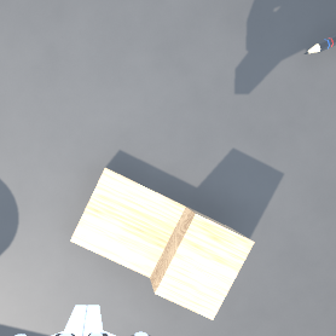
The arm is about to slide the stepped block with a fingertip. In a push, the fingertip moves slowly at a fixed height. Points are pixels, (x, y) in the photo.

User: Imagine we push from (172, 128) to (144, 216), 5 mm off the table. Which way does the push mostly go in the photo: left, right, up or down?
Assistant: down

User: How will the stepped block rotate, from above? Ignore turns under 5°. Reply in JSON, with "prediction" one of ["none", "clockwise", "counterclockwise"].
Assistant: {"prediction": "counterclockwise"}
